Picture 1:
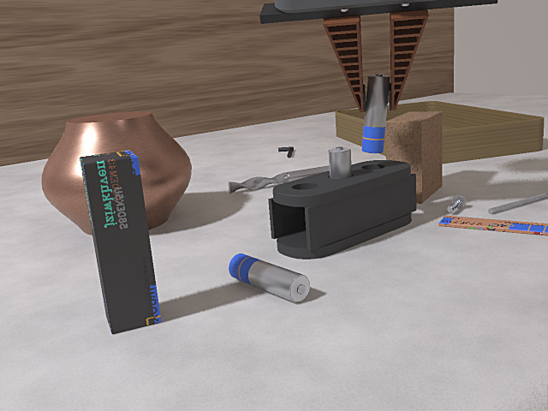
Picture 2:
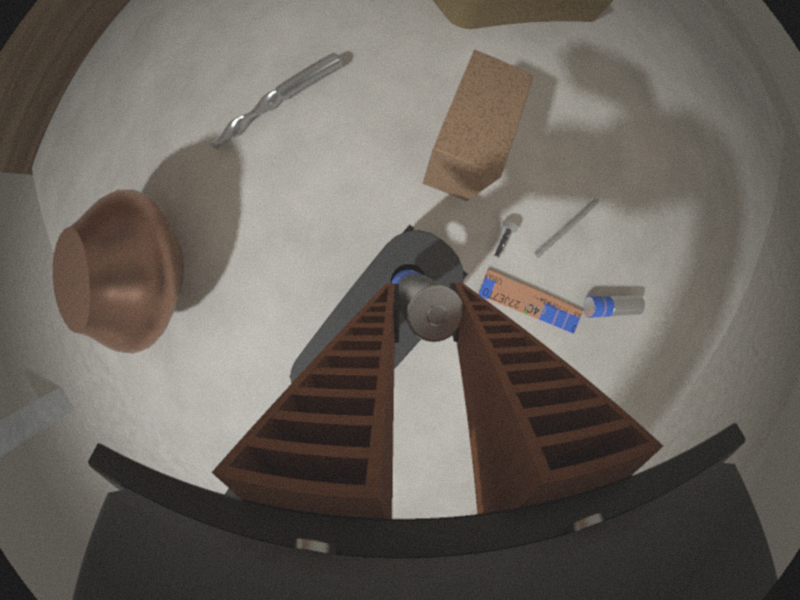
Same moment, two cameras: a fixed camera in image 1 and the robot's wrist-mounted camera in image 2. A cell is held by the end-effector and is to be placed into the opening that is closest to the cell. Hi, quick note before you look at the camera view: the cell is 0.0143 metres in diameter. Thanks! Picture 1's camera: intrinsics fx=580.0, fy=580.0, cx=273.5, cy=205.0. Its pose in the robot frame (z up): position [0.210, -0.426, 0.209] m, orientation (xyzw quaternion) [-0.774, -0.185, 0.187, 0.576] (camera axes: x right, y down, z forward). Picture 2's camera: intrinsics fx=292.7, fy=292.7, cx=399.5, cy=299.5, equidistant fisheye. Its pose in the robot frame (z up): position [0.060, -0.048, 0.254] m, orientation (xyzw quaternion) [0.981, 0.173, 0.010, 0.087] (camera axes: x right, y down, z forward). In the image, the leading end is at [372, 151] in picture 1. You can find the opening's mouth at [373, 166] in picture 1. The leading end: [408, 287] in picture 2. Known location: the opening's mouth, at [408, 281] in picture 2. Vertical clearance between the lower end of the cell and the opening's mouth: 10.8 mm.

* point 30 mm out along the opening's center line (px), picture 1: [371, 122]
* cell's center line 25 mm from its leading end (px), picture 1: [375, 114]
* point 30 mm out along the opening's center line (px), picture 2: [410, 291]
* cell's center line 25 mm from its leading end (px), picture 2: [418, 297]
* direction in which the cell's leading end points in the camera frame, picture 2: [-0.11, -0.18, 0.98]
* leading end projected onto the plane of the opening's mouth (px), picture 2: [407, 284]
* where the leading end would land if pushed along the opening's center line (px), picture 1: [372, 167]
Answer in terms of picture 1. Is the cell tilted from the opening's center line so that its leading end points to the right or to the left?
left
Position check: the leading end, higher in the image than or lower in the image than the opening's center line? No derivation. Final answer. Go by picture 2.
lower
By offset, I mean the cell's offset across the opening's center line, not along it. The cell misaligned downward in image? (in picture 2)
Yes
